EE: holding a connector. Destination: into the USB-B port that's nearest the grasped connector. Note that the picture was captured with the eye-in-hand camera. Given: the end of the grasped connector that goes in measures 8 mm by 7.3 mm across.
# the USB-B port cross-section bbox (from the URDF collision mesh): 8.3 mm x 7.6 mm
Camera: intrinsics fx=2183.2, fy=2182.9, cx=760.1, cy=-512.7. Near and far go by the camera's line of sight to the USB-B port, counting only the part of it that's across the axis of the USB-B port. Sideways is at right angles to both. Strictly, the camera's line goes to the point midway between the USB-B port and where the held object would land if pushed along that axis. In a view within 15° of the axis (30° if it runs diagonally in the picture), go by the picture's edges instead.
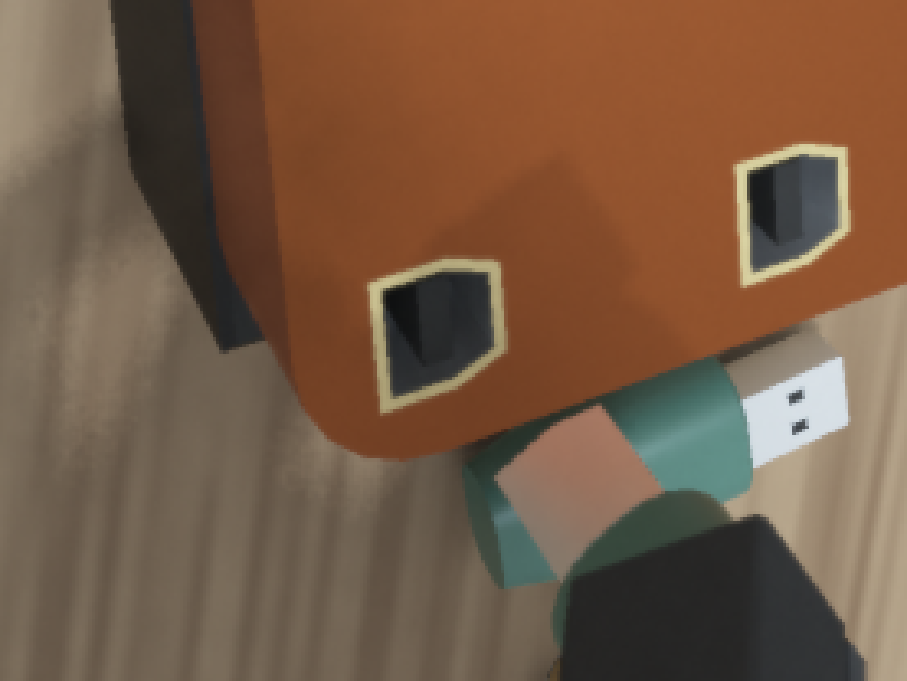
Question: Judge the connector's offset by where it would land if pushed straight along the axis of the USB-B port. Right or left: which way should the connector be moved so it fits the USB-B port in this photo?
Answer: left

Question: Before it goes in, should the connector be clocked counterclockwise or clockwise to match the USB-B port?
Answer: clockwise

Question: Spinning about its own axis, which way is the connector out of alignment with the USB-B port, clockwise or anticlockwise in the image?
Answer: It's out anticlockwise.

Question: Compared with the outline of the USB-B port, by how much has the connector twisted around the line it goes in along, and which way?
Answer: Anticlockwise, 27°.
